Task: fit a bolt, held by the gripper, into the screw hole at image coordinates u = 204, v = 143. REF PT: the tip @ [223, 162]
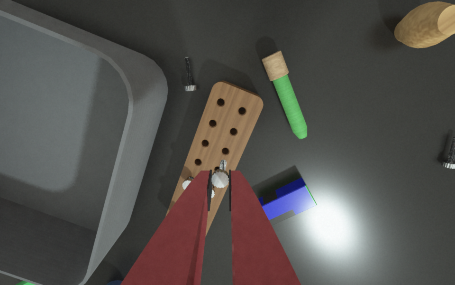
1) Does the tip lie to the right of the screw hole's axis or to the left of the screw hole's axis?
Right
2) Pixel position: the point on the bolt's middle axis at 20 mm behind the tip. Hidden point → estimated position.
[220, 176]
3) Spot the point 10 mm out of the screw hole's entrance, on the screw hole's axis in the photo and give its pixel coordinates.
[202, 147]
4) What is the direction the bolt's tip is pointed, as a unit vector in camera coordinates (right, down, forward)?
[0.06, -0.30, 0.95]
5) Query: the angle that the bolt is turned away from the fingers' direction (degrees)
4 deg
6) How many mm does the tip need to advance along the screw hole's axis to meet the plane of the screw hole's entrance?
36.6 mm
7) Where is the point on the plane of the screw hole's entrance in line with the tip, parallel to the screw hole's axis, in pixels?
[226, 144]
